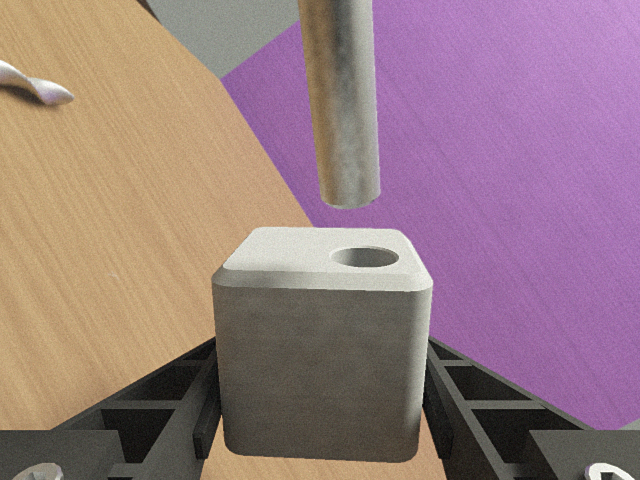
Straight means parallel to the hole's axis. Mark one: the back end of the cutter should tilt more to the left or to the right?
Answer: right

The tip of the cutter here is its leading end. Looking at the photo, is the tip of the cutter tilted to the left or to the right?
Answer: To the right.

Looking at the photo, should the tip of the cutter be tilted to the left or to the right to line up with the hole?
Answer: To the left.

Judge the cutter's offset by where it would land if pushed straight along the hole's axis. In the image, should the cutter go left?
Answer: No

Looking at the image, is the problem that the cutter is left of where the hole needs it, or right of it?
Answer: It's left of it.

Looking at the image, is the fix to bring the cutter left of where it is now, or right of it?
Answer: The fix is to bring it right.

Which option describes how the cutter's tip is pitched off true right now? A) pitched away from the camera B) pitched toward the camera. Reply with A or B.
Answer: A

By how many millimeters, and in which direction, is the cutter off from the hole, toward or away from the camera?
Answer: 9 mm toward the camera
